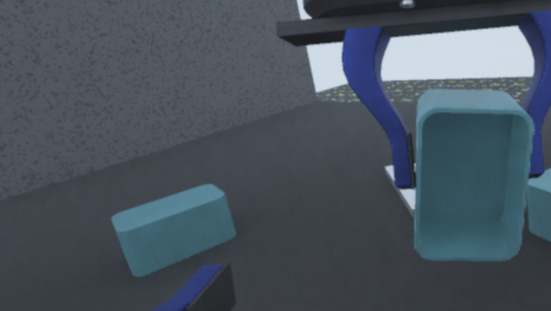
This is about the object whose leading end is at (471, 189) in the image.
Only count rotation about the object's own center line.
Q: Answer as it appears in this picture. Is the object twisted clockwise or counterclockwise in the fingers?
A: Clockwise
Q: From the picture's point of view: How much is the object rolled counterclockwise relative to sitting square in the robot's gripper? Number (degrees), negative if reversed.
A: -7.1
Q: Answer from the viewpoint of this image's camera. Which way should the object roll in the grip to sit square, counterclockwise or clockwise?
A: Counterclockwise
